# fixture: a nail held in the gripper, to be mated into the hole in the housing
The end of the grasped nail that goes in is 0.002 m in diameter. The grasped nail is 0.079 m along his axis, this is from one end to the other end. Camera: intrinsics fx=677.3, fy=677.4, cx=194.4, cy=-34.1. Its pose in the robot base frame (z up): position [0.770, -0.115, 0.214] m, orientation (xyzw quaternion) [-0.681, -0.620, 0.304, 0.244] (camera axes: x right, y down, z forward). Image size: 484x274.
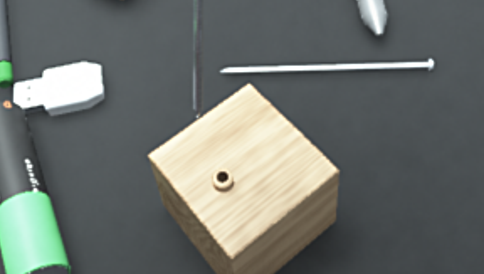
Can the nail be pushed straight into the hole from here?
Not yet. Tilt the nail's upper end 7 degrees to the left and 8 degrees nearer to the camera, pivoting on its tip. Move the nail 3.4 mm to the right and 2.4 mm further from the camera. Then slide it straight in.
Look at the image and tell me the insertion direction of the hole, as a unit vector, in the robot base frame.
[0.00, 0.00, -1.00]
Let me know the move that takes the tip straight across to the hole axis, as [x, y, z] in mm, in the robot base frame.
[-2.7, 3.1, 0.0]
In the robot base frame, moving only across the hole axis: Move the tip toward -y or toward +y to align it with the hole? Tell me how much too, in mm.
+y, 3.1 mm
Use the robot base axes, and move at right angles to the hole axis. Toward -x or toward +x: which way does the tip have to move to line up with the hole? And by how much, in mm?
-x, 2.7 mm
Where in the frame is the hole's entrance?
(222, 176)
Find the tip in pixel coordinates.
(198, 116)
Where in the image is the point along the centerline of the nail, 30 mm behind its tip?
(197, 24)
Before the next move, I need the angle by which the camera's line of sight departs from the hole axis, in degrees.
28 degrees
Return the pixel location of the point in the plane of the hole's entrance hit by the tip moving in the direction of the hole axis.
(212, 186)
